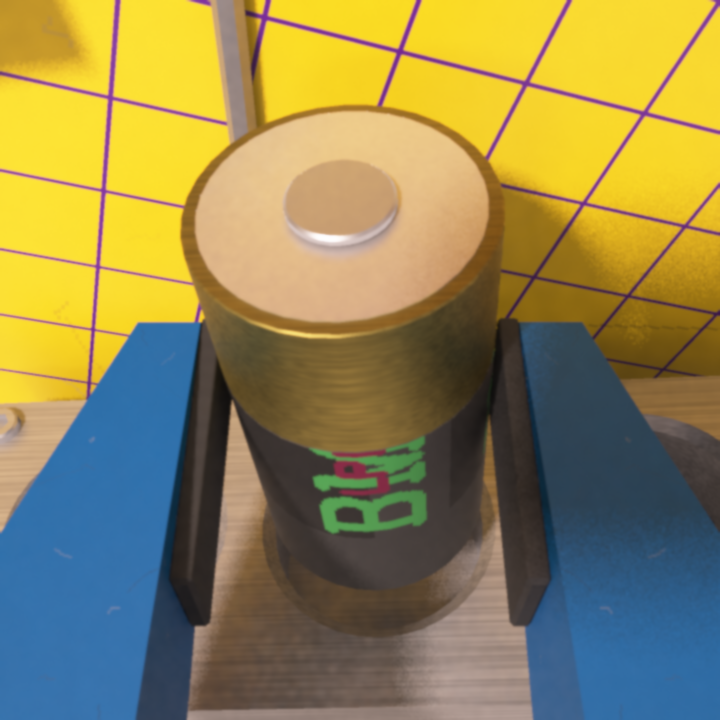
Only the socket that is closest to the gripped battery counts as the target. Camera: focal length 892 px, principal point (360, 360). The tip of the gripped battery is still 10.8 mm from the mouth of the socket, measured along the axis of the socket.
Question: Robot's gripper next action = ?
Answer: It's lined up and straight, so push it straight in.
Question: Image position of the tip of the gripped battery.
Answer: (375, 490)
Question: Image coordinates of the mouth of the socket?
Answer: (378, 521)
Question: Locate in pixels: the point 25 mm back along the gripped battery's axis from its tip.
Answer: (364, 402)
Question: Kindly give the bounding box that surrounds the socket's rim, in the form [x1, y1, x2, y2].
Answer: [274, 432, 483, 623]
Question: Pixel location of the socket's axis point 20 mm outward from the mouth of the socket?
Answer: (370, 462)
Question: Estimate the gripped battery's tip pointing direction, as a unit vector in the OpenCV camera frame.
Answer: [0.07, 0.59, 0.81]
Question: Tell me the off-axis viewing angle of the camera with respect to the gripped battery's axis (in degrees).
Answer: 28
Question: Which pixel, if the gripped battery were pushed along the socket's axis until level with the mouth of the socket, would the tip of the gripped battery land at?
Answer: (379, 520)
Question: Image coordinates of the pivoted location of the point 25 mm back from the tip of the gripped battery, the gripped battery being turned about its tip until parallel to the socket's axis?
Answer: (365, 402)
